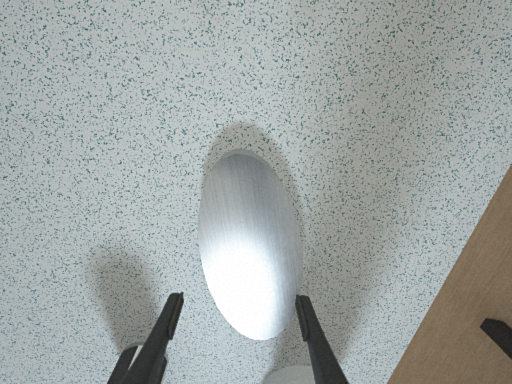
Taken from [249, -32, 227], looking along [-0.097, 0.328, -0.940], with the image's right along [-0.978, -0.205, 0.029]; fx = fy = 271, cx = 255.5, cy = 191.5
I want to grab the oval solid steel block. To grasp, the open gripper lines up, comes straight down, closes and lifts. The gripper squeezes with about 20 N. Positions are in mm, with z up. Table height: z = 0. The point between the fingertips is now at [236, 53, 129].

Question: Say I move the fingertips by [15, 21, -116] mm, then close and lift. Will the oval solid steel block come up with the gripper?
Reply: No.

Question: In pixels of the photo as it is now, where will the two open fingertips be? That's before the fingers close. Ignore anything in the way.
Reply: [193, 219] and [250, 221]
